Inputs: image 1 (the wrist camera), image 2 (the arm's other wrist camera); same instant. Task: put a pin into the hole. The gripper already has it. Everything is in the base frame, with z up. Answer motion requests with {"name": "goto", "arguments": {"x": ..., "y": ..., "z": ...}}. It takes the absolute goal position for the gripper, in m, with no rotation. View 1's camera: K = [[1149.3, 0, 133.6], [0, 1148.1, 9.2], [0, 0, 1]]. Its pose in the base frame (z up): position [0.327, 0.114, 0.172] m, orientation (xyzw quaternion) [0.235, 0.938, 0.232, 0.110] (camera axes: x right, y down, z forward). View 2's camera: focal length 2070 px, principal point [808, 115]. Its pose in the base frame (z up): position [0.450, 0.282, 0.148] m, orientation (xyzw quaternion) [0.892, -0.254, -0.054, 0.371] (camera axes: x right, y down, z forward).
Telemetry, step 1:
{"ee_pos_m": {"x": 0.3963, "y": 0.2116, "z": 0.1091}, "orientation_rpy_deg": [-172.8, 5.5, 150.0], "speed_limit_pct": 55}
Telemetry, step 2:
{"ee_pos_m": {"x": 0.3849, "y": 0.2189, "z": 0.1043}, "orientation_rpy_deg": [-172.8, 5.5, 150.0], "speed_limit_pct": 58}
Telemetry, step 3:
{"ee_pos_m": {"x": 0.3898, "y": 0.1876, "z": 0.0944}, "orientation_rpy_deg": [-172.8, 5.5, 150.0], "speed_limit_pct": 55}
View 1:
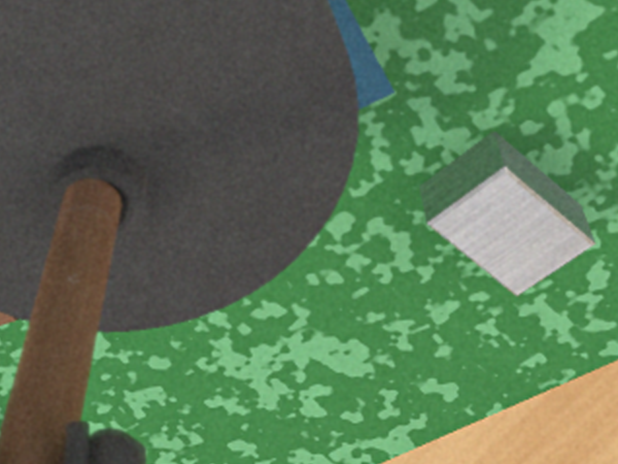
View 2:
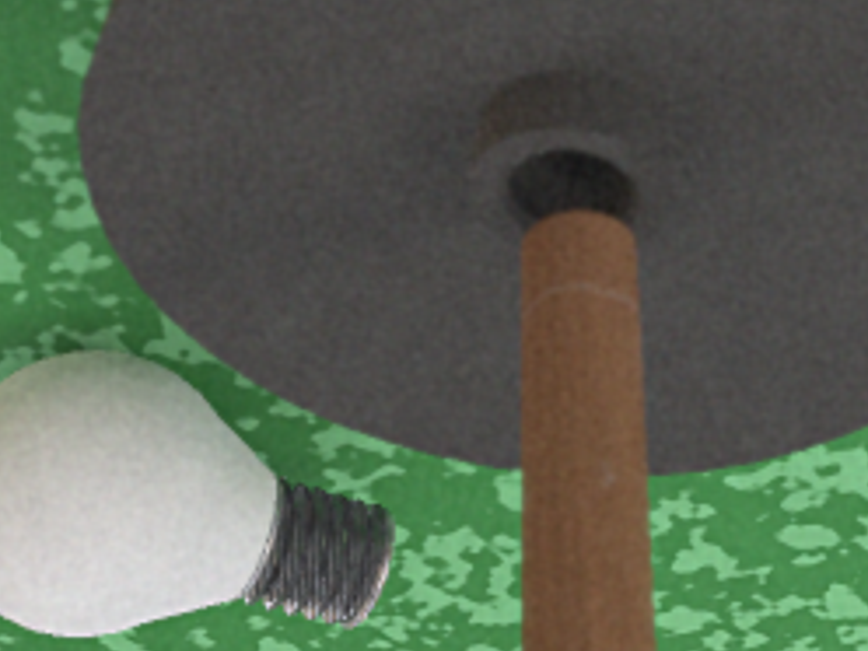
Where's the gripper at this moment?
{"x": 0.3898, "y": 0.1876, "z": 0.0944}

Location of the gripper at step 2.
{"x": 0.3849, "y": 0.2189, "z": 0.1043}
